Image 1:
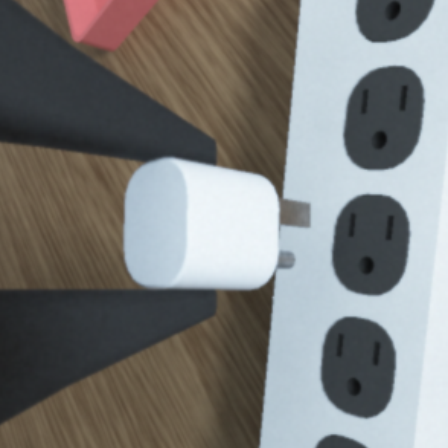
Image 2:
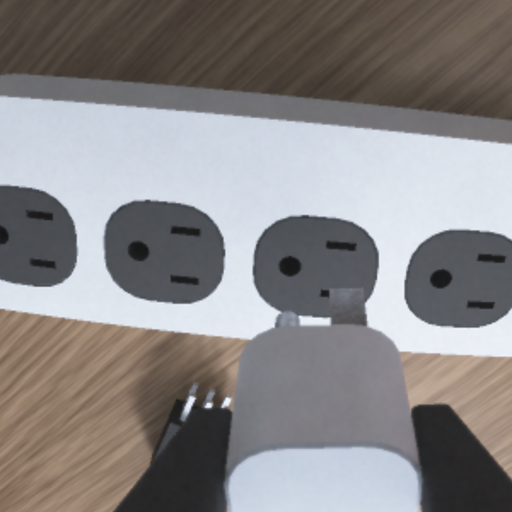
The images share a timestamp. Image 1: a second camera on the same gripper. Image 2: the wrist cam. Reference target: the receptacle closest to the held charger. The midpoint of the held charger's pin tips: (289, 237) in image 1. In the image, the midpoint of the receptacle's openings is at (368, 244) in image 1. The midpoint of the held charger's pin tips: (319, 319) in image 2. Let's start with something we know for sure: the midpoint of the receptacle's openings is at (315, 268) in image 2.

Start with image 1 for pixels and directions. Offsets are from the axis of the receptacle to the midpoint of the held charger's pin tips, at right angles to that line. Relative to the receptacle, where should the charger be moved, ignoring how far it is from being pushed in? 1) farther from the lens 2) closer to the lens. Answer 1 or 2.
2
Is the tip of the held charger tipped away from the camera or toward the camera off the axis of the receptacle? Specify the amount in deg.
Away, 2 deg
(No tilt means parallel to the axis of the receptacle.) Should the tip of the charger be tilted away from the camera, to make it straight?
No
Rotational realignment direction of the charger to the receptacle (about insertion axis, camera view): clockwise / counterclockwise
clockwise
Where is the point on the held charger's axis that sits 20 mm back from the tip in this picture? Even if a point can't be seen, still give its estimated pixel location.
(236, 231)
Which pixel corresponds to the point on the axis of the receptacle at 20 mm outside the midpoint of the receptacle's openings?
(324, 241)
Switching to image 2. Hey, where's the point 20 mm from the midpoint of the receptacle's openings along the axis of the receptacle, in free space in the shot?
(315, 315)
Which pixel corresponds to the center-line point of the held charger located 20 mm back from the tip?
(320, 387)
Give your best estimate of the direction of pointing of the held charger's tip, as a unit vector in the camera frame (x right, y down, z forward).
[-0.04, -0.41, 0.91]
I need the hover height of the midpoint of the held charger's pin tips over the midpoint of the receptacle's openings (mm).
28.5 mm
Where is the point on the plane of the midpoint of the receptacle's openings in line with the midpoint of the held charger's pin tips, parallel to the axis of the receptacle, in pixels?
(318, 250)
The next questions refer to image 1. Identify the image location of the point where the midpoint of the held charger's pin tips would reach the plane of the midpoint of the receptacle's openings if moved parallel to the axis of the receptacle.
(355, 242)
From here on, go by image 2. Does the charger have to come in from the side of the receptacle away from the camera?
No
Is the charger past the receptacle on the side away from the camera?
No
